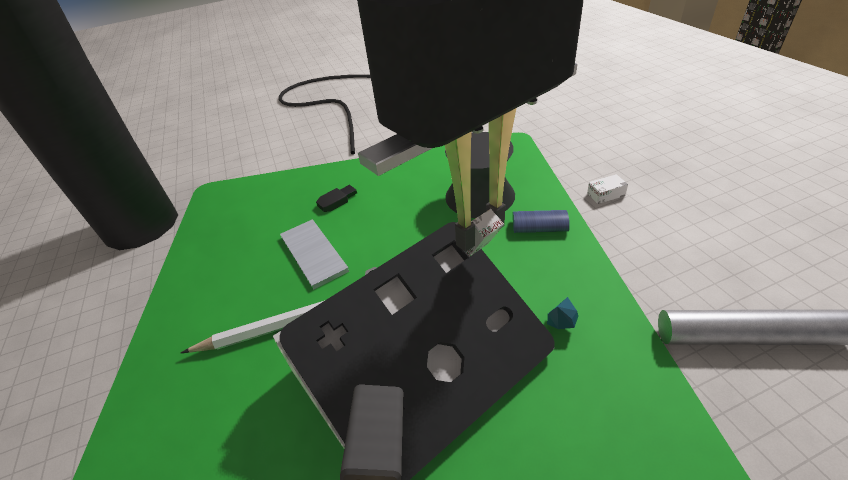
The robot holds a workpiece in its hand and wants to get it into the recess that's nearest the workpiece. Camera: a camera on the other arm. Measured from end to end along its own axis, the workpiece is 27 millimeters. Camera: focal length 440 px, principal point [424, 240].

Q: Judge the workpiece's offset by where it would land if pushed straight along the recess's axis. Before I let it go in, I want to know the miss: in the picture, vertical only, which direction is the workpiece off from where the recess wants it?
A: Up

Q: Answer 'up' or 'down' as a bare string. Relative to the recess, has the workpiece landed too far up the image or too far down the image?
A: up

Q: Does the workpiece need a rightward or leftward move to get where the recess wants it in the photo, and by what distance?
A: Leftward, 10.5 mm
